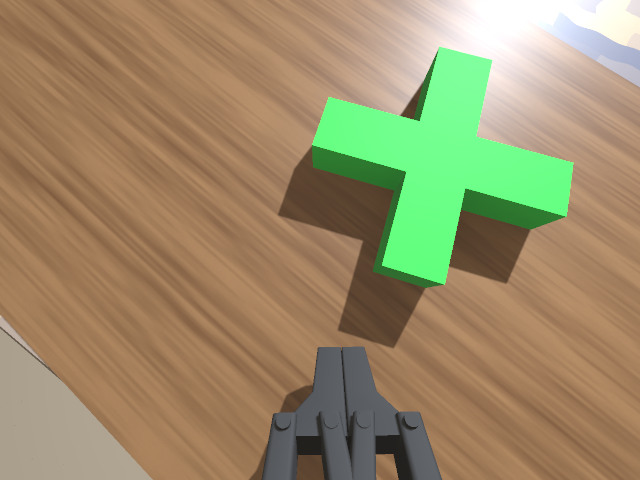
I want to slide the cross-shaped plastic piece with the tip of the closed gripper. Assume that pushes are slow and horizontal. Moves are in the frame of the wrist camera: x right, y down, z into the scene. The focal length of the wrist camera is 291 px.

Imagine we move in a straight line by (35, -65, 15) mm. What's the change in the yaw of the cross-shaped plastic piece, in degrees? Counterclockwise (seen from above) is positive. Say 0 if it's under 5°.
0

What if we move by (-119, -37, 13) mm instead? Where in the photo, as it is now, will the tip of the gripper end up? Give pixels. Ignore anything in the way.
(78, 266)

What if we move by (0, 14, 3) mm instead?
(339, 386)
